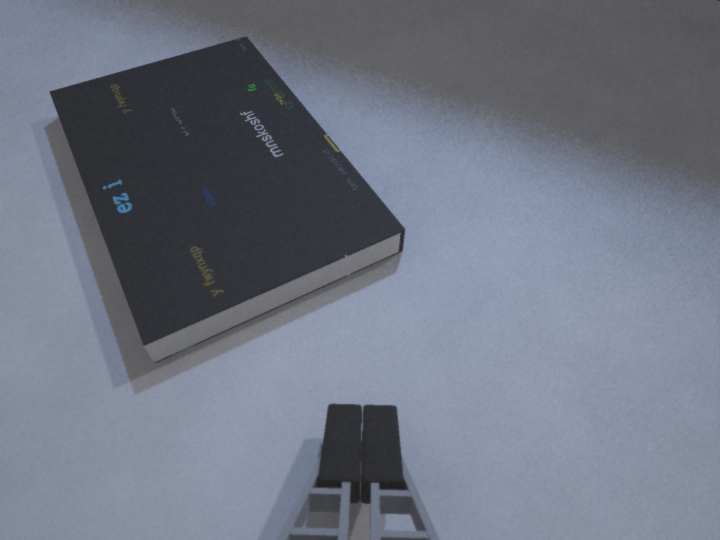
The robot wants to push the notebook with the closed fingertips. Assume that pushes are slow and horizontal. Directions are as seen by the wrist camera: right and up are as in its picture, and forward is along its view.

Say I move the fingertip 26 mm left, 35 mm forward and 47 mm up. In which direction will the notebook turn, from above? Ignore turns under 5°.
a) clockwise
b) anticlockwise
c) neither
c

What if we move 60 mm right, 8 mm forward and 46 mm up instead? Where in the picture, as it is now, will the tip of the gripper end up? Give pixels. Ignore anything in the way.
(558, 258)

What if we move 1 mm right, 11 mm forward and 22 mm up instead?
(366, 335)
